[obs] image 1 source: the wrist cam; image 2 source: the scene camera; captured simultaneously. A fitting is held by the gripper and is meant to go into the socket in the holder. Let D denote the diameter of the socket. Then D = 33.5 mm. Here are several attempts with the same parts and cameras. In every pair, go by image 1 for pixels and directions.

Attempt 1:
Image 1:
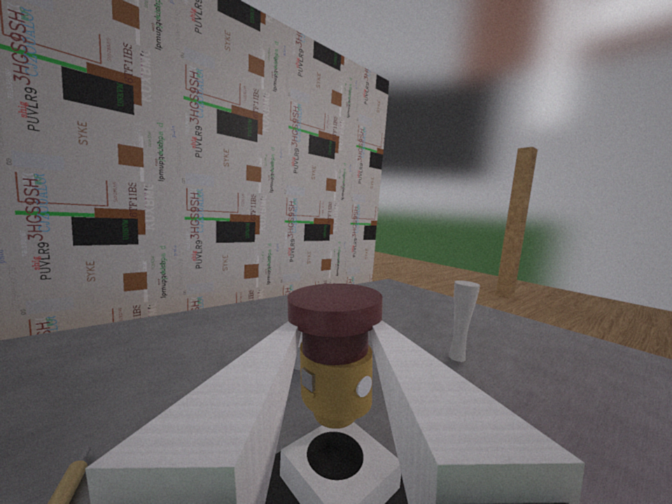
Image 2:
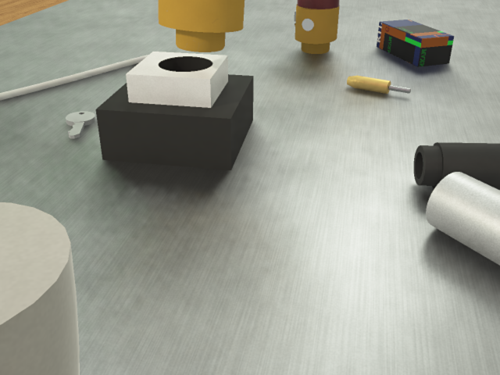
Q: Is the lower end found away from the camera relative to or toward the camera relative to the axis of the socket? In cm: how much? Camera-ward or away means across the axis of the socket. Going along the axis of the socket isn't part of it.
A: Away, 1.7 cm
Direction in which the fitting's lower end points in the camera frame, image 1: [0.01, 0.99, 0.14]

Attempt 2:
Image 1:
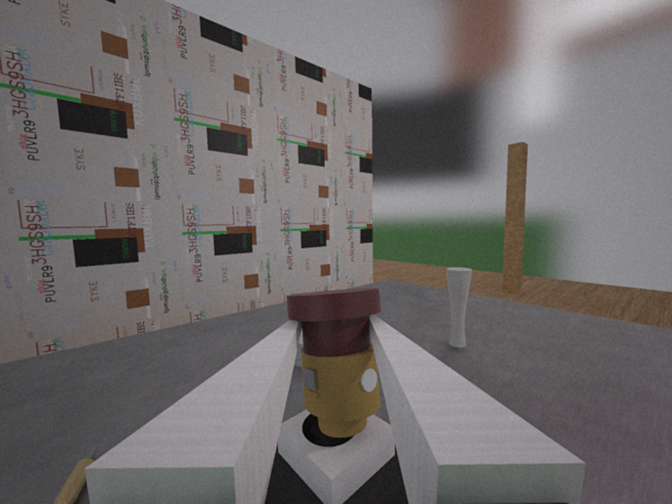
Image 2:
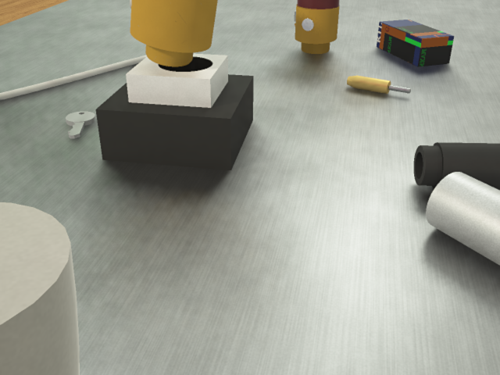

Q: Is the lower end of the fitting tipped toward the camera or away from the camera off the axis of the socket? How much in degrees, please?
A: Toward, 12 deg

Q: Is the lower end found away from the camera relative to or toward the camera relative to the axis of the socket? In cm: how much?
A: Toward, 0.6 cm
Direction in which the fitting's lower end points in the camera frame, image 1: [0.08, 0.99, -0.10]
